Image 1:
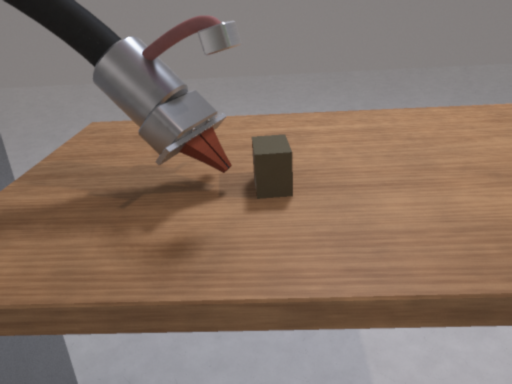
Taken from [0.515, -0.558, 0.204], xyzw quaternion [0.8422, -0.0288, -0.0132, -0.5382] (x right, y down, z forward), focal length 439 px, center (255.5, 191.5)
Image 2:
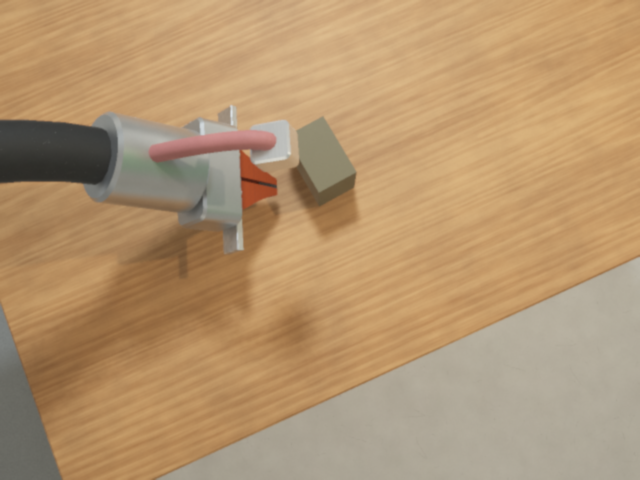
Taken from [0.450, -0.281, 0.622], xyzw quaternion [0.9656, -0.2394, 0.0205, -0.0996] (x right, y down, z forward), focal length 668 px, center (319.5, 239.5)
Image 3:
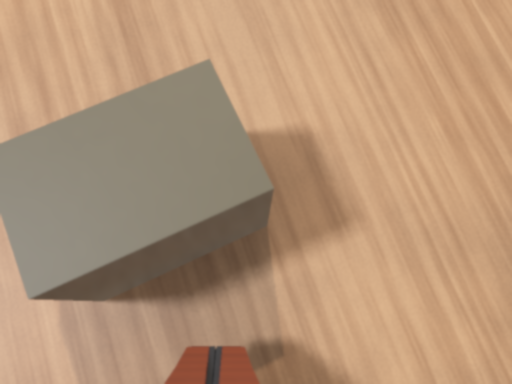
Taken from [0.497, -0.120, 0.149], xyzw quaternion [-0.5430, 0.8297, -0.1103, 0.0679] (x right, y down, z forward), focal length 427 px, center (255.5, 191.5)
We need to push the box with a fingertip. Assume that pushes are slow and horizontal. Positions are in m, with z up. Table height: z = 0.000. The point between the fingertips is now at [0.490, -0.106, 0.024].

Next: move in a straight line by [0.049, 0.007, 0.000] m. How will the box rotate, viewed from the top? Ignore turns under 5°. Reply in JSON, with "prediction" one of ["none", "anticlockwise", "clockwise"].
{"prediction": "clockwise"}

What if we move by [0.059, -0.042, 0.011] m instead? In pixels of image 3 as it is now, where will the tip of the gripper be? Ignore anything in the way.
[270, 98]

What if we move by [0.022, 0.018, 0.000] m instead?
[129, 300]

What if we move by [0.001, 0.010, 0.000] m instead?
[180, 362]

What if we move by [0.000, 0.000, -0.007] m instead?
[218, 348]
